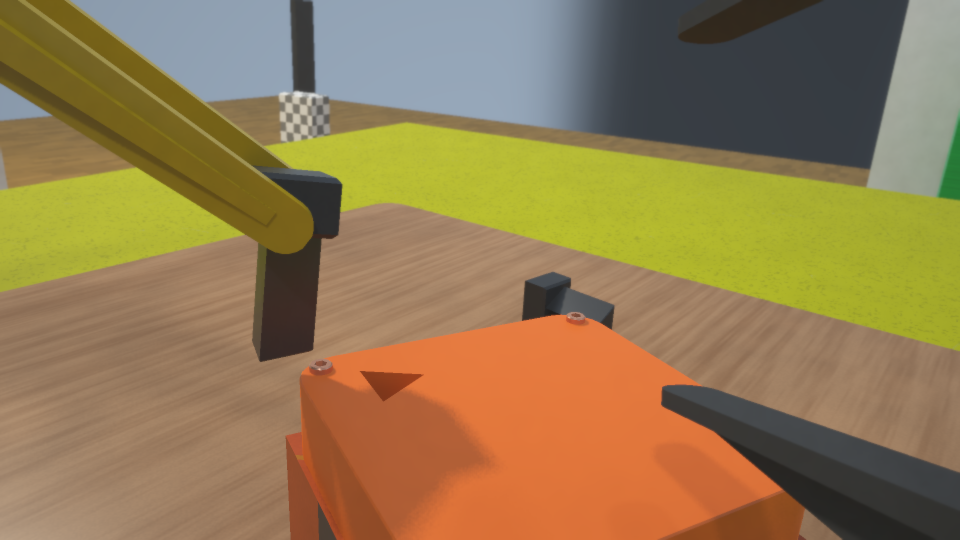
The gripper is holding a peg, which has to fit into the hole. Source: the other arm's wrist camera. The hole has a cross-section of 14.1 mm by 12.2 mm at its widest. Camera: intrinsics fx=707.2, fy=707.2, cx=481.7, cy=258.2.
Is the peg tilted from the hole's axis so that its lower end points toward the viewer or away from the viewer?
Toward
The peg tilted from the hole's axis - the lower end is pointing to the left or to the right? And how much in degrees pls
6° left
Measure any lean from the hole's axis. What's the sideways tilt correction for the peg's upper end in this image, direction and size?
Left, 6°
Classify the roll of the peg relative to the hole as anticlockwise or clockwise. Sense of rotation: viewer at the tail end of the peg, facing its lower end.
Clockwise
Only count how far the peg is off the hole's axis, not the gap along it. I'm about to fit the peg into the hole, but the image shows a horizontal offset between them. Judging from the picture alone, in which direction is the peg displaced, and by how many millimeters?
Left, 23.3 mm.
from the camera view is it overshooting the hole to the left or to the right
to the left
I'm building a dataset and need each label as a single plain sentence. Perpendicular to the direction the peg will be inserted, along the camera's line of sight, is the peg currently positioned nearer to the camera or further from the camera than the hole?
It is positioned further from the camera.
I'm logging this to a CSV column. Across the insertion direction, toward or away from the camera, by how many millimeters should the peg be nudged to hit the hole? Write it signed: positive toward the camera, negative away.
6.2
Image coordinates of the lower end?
(275, 352)
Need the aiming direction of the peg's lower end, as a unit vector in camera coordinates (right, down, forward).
[-0.11, 0.98, 0.16]
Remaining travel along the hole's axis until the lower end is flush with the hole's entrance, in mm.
5.2 mm
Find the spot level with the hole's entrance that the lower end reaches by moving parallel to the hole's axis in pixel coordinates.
(276, 374)
